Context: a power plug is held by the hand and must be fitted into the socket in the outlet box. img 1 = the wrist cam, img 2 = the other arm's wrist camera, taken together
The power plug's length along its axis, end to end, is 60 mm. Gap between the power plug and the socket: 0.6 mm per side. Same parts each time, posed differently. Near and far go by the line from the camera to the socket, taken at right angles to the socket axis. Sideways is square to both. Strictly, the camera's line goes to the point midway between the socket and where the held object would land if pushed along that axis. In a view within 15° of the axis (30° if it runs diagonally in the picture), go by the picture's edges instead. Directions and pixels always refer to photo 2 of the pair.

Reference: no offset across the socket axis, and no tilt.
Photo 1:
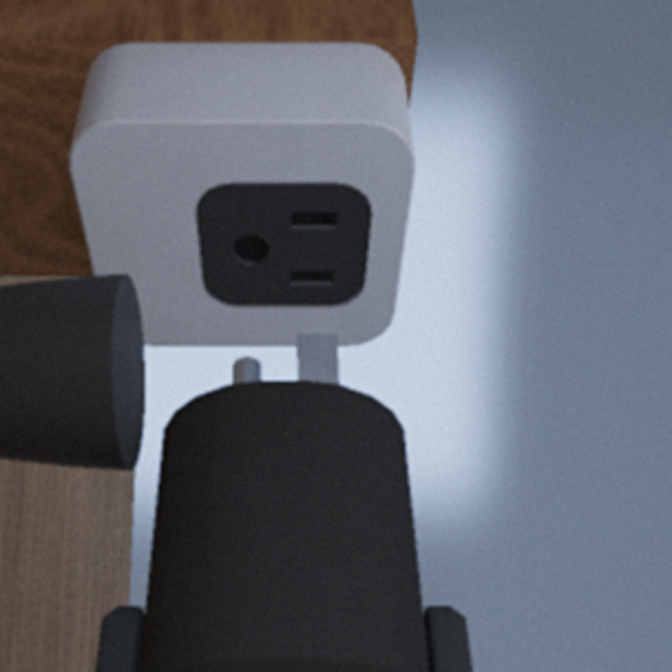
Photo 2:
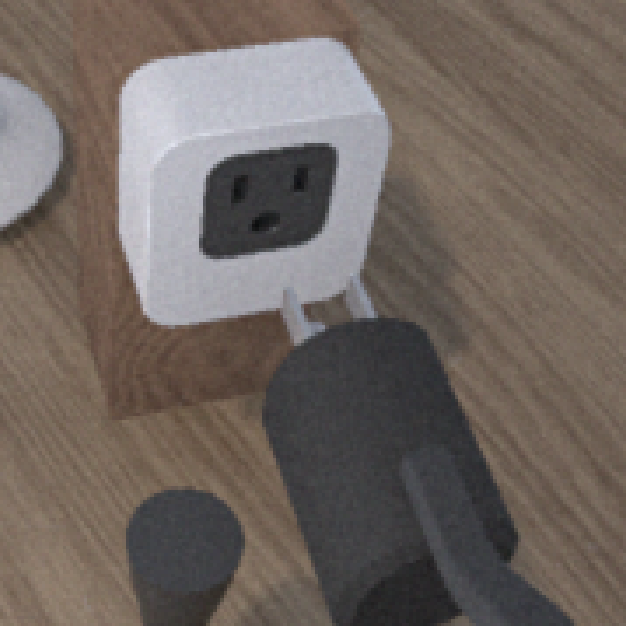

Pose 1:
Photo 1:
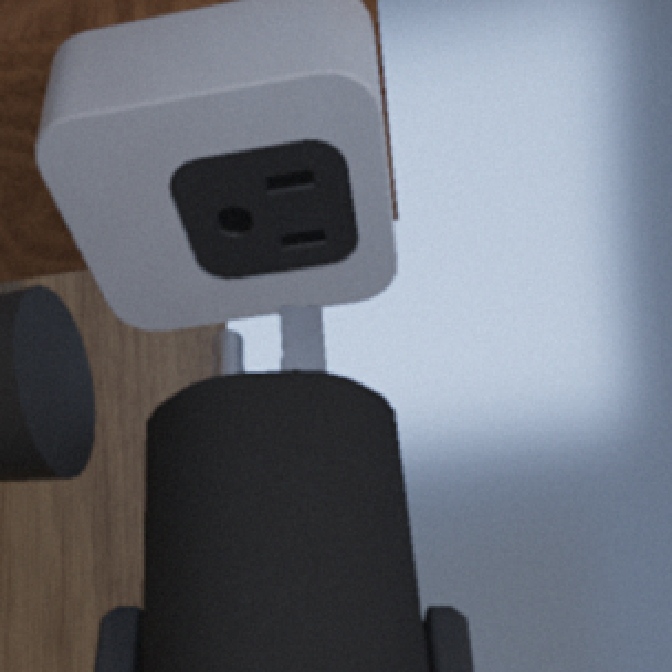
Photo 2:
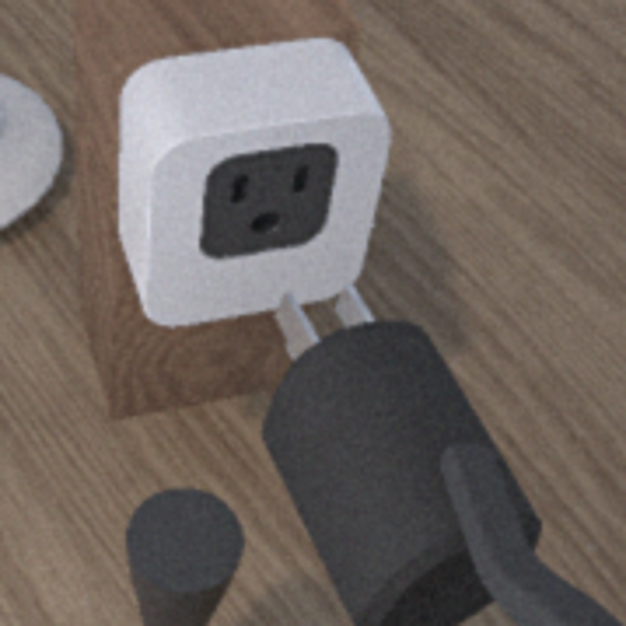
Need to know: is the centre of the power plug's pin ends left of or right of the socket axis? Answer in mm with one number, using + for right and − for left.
-2
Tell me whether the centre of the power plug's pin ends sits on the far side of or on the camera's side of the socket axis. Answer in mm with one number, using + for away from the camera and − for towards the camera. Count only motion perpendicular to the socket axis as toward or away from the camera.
-1
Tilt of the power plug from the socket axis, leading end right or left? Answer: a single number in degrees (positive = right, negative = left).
-6
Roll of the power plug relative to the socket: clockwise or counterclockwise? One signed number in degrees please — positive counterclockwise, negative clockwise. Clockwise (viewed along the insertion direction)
-11
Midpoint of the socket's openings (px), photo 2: (269, 203)

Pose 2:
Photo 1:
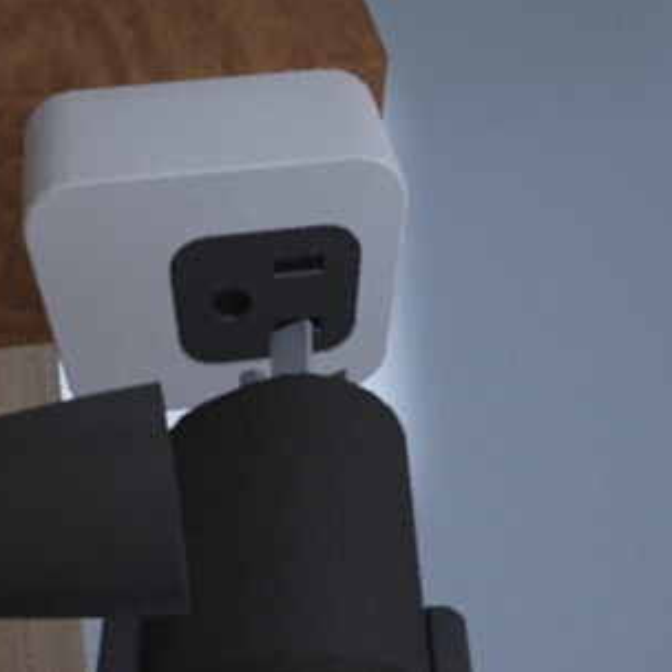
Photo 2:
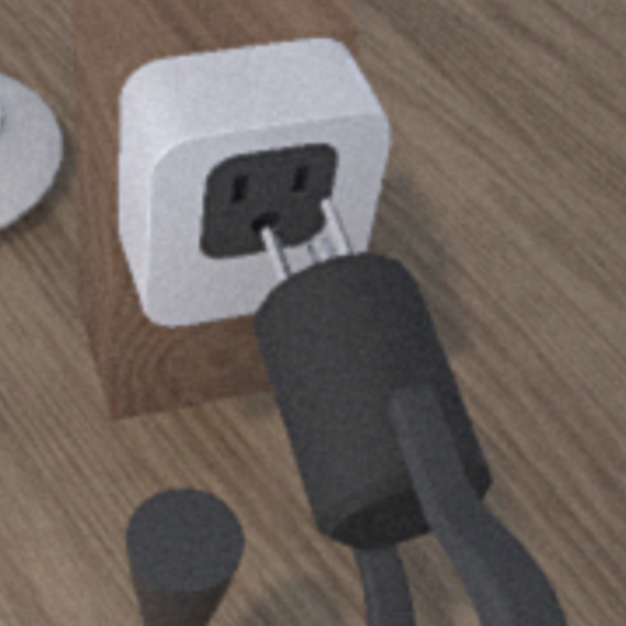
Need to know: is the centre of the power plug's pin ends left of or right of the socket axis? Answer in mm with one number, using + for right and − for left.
5
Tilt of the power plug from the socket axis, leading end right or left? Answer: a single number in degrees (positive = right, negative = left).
3
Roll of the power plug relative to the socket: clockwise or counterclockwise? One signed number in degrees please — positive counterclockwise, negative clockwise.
31
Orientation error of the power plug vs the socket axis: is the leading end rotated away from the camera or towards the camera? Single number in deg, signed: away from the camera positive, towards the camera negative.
-8
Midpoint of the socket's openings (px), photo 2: (269, 203)
